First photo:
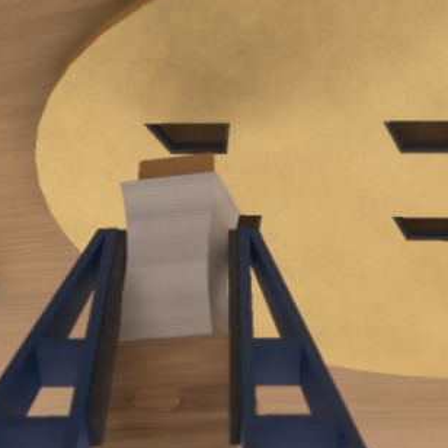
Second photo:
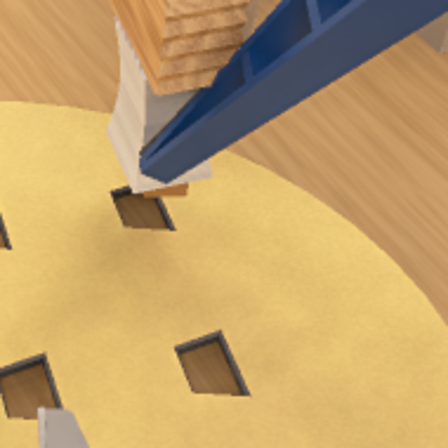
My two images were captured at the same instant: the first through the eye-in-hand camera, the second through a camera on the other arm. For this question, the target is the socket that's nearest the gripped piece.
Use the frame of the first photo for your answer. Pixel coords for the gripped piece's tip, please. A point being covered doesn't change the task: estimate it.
(183, 166)

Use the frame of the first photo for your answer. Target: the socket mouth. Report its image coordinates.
(192, 138)

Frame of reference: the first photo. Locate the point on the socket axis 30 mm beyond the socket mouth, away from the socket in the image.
(164, 294)

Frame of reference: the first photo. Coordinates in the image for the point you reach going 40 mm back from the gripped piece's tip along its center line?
(173, 398)

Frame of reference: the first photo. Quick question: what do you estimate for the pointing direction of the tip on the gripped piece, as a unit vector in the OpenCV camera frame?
[0.01, -0.93, 0.37]

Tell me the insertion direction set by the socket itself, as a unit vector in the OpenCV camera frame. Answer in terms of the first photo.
[0.12, -0.90, 0.42]

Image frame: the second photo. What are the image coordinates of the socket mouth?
(140, 206)

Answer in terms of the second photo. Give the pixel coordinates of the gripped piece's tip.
(155, 176)

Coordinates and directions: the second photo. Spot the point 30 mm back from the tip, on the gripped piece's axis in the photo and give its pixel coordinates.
(170, 50)

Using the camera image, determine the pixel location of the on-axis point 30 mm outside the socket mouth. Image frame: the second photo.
(161, 74)

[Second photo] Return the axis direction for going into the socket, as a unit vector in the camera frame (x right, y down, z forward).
[-0.03, 0.70, 0.71]

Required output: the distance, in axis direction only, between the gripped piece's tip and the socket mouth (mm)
7 mm

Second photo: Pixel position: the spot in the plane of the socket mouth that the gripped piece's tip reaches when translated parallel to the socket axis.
(150, 205)

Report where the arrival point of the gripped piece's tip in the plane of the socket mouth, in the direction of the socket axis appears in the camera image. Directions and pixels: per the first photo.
(189, 132)

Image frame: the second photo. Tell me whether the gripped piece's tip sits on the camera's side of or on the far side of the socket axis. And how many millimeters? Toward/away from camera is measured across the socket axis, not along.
far side, 1 mm

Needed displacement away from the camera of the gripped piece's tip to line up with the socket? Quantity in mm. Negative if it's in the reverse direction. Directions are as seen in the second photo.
-1

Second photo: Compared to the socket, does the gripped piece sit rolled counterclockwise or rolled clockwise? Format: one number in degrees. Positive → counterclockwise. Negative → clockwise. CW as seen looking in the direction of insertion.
3

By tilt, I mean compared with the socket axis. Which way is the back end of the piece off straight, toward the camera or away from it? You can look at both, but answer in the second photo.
Toward the camera, by 7°.

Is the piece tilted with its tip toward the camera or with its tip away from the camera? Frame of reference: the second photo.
It's tilted 7° with its tip away from the camera.

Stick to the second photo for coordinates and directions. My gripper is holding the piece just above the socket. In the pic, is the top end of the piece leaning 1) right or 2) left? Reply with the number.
2

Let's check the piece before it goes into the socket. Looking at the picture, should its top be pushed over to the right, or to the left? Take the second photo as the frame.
Right

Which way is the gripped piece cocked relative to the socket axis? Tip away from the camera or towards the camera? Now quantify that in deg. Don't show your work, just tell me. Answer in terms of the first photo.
towards, 2°

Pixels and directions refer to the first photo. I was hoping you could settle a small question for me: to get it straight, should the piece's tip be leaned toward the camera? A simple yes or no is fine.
No
